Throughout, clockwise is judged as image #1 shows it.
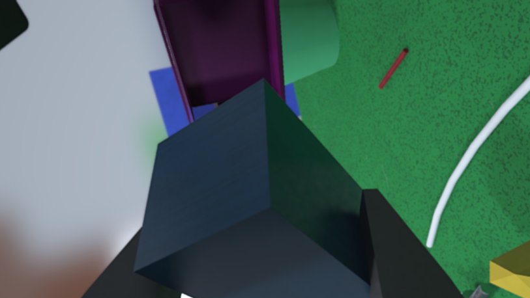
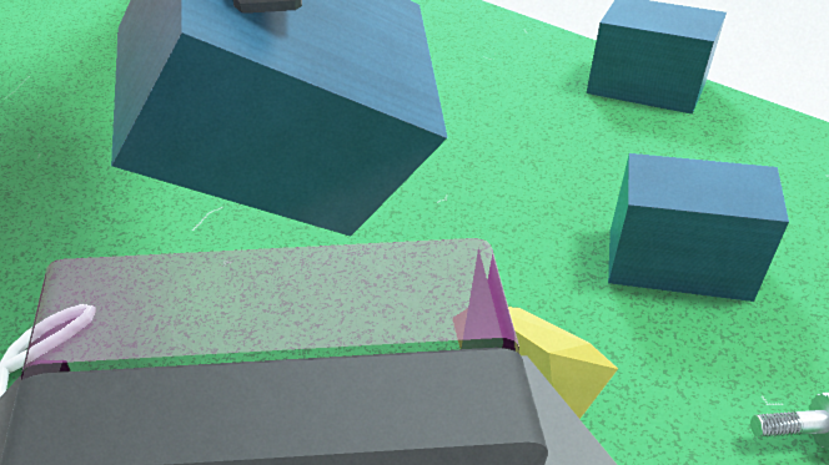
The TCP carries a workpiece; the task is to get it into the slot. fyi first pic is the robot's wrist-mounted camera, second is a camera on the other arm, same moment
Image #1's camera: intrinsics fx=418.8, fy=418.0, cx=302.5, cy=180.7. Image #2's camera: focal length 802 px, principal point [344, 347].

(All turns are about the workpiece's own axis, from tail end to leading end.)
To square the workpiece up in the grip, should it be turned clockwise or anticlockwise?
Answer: Clockwise
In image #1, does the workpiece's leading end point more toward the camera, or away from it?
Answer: Away
